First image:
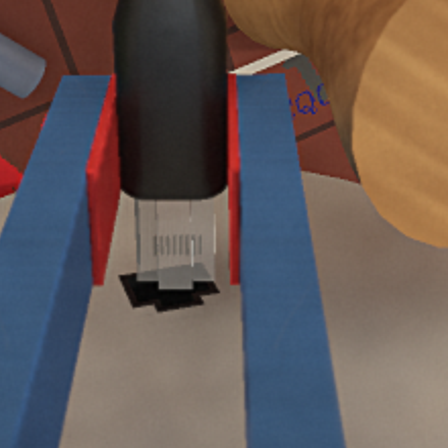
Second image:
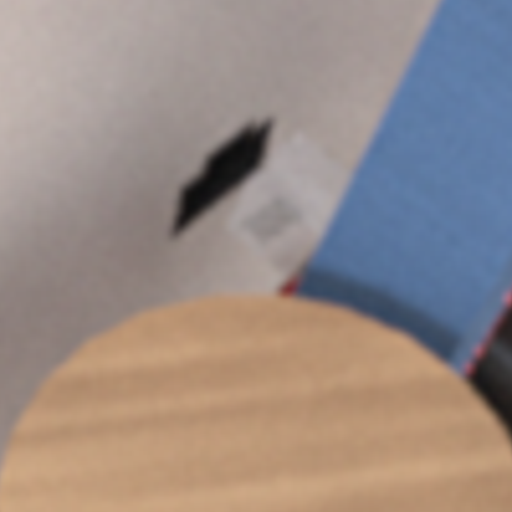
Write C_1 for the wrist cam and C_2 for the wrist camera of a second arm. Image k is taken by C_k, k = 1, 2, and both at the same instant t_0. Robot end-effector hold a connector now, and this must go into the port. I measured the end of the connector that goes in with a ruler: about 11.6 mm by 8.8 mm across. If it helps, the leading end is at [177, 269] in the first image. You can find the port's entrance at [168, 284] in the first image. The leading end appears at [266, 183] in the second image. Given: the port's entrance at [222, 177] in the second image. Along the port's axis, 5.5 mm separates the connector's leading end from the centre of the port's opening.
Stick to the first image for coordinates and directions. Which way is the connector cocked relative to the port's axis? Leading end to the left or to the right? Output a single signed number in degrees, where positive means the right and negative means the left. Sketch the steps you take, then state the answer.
Leading end at [177, 269]
30 mm back along its center line: [172, 90]
If it were straight, that would be at [181, 89]
The difference has a component of 9.4 px to the left
At about 6.97 px/mm, that's 9.4 / 6.97 = 1.3 mm
Its tail end leans asin(1.3 / 30) = 2° that way, so its leading end points to the right
Answer: 2
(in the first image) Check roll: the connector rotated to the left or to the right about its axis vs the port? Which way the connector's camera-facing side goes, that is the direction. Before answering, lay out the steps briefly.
Across its leading end, its midline runs from [139, 269] to [214, 269]
Matched to the port, that would run from [140, 277] to [212, 262]
So it's rolled about 19° to the left
Answer: Left
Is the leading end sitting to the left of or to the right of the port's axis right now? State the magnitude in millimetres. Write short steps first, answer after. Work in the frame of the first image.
Leading end at [177, 269], port at [168, 284]
Gap along the axis ≈ 5.5 mm
Pushed straight in, it lands at [176, 300]
Its miss has a component of 8.1 px to the right
Scale that way ≈ 6.34 px/mm
Offset = 8.1 / 6.34 = 1.3 mm
Answer: 1.3 mm right
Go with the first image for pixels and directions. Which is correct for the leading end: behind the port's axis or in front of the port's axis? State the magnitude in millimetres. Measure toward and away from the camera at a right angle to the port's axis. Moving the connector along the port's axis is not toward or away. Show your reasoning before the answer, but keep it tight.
The first image: leading end at [177, 269], port at [168, 284]
The second image: leading end at [266, 183], port at [222, 177]
Let g be the gap along the axis, d the offset away from the first image's camera, and s the offset to the right in the first image
s ≈ 1.3 mm
In the first image it looks 2.2 mm out along the axis: 0.83 g + 0.55 d = 2.2
In the second image it looks -2.4 mm across the axis (down is positive): 0.76 d + 0.65 s = -2.4
Solving: g = 5.5 mm, d = -4.3 mm
Answer: 4.3 mm in front
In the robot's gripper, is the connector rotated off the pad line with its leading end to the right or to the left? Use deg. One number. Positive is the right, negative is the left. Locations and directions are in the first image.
0
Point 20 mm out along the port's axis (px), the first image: [170, 172]
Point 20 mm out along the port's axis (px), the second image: [363, 294]
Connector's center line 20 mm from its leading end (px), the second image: [418, 299]
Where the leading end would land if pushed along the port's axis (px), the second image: [228, 151]
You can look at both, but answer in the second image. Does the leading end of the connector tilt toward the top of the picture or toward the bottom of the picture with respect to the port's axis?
Down
